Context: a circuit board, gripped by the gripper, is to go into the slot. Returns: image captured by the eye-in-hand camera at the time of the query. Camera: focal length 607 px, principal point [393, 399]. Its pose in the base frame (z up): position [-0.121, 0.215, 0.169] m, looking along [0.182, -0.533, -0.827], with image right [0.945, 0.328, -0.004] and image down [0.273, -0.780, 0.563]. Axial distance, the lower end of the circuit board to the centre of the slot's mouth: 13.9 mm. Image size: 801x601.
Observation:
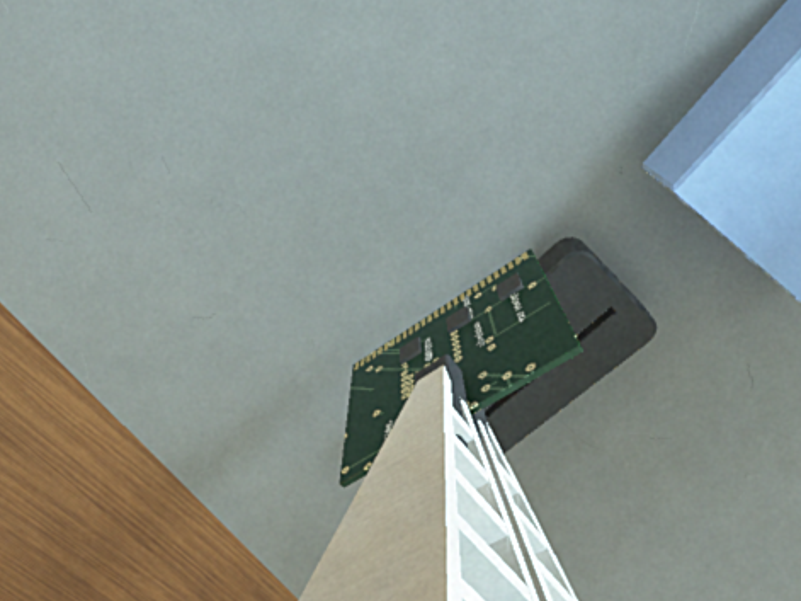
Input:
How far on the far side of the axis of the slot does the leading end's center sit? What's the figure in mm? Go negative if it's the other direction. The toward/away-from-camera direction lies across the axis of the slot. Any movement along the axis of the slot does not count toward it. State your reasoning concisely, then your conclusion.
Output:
Leading end at [438, 311], slot at [537, 372]
Gap along the axis ≈ 13.9 mm
Pushed straight in, it lands at [435, 289]
Its miss has a component of 107.0 px toward the camera
Scale that way ≈ 3.01 px/mm
Offset = 107.0 / 3.01 = 35.5 mm
Answer: -35.5
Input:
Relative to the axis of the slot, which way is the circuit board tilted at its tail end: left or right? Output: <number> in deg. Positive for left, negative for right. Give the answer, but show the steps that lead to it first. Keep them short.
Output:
Leading end at [438, 311]
20 mm back along its center line: [442, 350]
If it were straight, that would be at [443, 350]
The difference has a component of 0.1 px left
At about 4.31 px/mm, that's 0.1 / 4.31 = 0.0 mm
Its tail end leans asin(0.0 / 20) = 0° that way
Answer: 0
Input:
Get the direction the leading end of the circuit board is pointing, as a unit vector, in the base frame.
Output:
[0.00, 0.00, -1.00]
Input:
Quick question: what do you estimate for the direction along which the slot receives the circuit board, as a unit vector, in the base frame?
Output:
[0.00, 0.00, -1.00]
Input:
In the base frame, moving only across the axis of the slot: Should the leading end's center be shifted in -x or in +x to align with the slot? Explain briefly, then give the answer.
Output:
Move right ≈ 22.1 mm, along [0.80, 0.60, 0.00]
Move away from the camera ≈ 35.5 mm, along [0.60, -0.80, 0.00]
x: 22.1 × 0.8 + 35.5 × 0.6 = 39.0 mm
Answer: +x
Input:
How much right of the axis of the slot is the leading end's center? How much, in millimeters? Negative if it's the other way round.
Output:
-22.1
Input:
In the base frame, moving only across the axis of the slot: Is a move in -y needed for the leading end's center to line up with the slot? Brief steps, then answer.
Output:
Move right ≈ 22.1 mm, along [0.80, 0.60, 0.00]
Move away from the camera ≈ 35.5 mm, along [0.60, -0.80, 0.00]
y: 22.1 × 0.6 + 35.5 × -0.8 = -15.1 mm
Answer: yes
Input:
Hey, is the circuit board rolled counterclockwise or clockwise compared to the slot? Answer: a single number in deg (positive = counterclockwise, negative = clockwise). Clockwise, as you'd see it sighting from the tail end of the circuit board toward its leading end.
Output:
-11
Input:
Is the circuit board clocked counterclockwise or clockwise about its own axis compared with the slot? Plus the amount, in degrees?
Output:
clockwise, 11°
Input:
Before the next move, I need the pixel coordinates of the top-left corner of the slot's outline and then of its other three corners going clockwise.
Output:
[468, 425], [610, 308], [615, 313], [473, 429]
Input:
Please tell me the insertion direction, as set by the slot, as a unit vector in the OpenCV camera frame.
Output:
[0.00, -0.56, 0.83]
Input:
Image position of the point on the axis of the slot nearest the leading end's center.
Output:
[546, 398]
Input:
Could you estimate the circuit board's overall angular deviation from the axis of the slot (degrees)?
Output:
0°
